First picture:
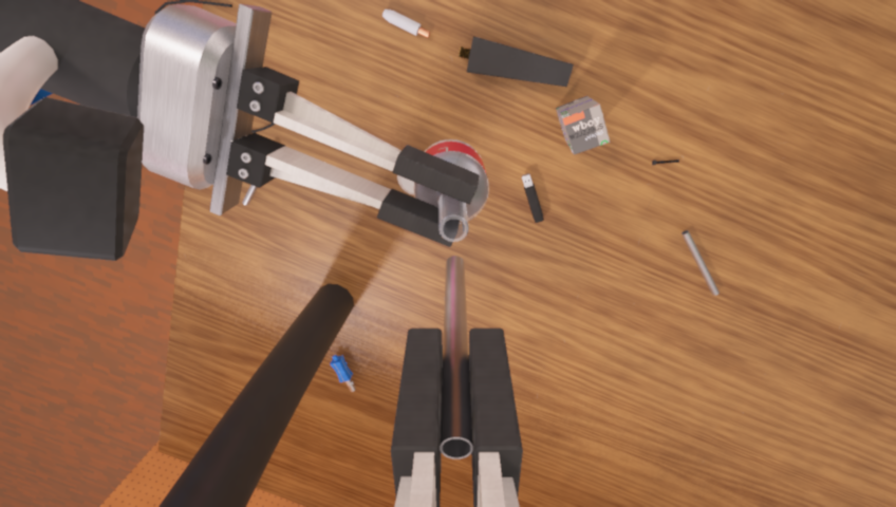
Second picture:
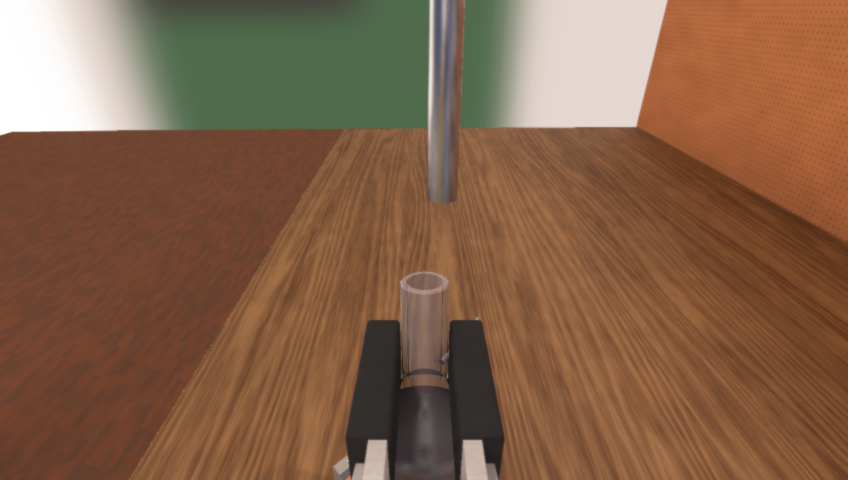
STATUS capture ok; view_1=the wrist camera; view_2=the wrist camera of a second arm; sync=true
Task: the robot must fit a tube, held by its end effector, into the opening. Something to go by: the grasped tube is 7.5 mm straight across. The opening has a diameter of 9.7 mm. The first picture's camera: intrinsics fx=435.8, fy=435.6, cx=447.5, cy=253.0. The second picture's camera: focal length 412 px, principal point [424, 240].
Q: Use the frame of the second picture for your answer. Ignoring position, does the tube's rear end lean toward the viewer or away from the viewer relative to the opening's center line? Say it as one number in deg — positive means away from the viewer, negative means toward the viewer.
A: -1.3

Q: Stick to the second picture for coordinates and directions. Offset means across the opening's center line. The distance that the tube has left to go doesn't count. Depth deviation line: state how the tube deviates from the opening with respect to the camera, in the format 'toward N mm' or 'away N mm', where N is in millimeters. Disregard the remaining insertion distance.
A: away 2 mm

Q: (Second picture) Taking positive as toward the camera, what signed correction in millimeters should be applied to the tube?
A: +2 mm

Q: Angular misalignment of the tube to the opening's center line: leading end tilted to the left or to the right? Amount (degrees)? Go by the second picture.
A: left, 0.6°

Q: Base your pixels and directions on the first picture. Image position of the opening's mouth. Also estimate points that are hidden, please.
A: [453, 229]

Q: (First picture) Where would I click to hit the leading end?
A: [455, 263]

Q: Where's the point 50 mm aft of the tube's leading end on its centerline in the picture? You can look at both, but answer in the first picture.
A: [455, 350]

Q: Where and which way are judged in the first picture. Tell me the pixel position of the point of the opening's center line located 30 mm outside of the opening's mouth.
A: [456, 264]

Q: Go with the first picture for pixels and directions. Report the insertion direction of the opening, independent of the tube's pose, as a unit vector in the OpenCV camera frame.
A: [-0.01, -0.48, 0.88]

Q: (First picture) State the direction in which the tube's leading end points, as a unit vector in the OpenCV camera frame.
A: [0.01, -0.48, 0.88]

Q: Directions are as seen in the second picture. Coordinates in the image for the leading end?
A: [442, 198]

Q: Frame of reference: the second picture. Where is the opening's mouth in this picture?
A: [424, 281]

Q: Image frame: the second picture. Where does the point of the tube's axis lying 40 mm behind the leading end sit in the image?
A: [446, 17]

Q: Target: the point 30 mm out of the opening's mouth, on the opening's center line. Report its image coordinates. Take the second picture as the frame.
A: [424, 167]

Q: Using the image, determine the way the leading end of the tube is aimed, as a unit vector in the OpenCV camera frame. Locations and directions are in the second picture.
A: [-0.01, 0.93, 0.37]

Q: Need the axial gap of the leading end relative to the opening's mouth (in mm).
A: 22 mm

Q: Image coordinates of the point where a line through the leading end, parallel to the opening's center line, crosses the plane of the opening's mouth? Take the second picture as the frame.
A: [440, 278]

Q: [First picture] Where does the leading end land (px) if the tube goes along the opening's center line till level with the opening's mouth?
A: [453, 238]
